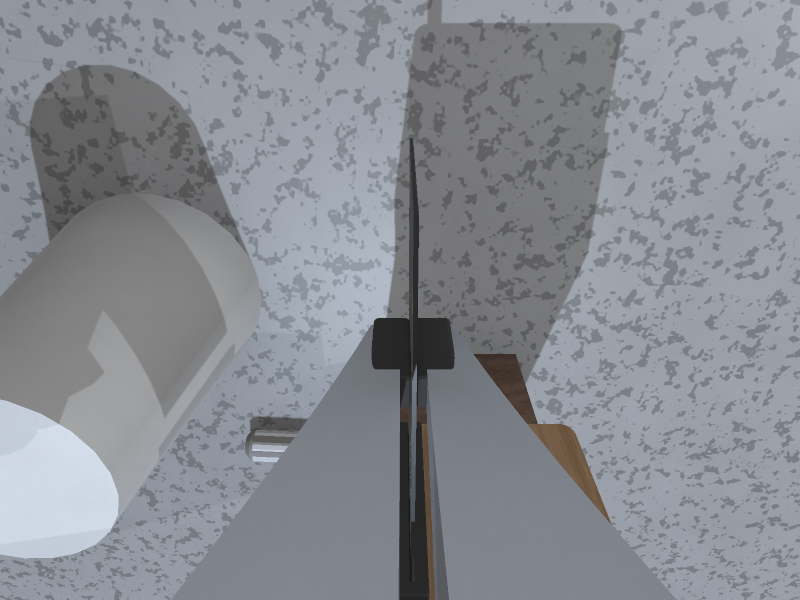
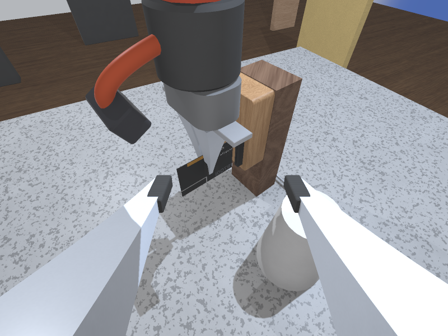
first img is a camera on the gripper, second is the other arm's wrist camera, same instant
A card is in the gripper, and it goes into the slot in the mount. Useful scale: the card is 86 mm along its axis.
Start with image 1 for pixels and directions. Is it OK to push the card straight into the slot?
Yes. It's lined up and straight, so push it straight in.

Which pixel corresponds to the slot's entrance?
[410, 493]

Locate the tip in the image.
[410, 472]

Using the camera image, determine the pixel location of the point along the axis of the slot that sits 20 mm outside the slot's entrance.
[411, 441]

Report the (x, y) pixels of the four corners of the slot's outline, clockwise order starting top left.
[407, 430], [411, 430], [414, 577], [409, 577]

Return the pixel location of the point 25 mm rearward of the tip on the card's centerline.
[411, 402]

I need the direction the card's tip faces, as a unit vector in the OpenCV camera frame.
[0.00, 0.87, 0.49]

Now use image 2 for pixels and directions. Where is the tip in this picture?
[232, 153]

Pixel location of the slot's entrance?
[236, 151]

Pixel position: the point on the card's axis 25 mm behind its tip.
[218, 161]

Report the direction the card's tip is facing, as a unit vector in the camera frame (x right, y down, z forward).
[0.78, -0.46, 0.43]

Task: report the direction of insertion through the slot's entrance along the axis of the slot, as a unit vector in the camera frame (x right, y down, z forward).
[0.78, -0.46, 0.43]

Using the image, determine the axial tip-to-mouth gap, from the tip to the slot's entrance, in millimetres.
9

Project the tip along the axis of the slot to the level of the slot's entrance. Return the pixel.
[236, 151]

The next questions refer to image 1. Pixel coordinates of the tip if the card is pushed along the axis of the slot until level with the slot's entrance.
[410, 493]
